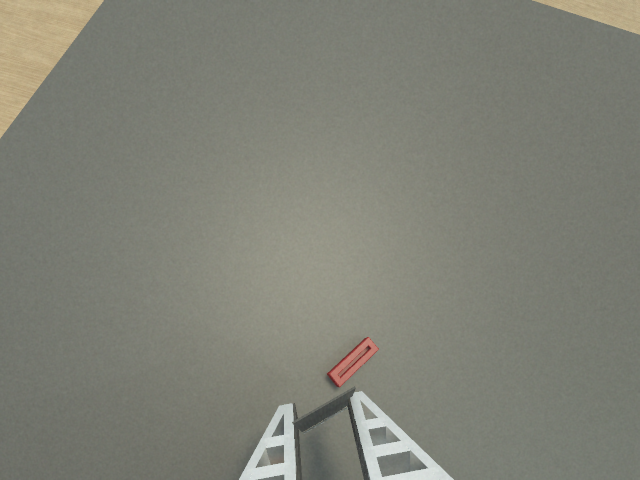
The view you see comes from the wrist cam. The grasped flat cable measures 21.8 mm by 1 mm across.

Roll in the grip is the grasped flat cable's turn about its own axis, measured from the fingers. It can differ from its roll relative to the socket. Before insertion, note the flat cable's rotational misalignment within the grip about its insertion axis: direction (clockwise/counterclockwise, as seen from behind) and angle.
Counterclockwise, 18°

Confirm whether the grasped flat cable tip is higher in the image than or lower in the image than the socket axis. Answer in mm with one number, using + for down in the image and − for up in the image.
25

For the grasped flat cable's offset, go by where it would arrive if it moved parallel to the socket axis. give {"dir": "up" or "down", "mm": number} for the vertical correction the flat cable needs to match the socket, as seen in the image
{"dir": "up", "mm": 25}

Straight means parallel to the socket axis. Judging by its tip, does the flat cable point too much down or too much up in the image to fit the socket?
down

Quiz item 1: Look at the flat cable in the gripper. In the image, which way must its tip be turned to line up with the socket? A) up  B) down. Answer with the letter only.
A

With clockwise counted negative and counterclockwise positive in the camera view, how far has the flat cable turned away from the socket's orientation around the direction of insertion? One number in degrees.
-14°

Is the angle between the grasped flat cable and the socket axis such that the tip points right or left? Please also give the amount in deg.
10 degrees right
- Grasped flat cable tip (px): (326,419)
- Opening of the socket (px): (354,361)
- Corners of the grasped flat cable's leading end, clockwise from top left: (303,431), (347,406), (348,408), (304,434)
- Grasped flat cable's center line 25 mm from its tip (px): (325,413)
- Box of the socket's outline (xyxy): [337, 345, 371, 377]
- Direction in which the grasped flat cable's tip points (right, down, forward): [0.03, 0.54, 0.84]
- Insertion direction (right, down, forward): [-0.15, 0.36, 0.92]
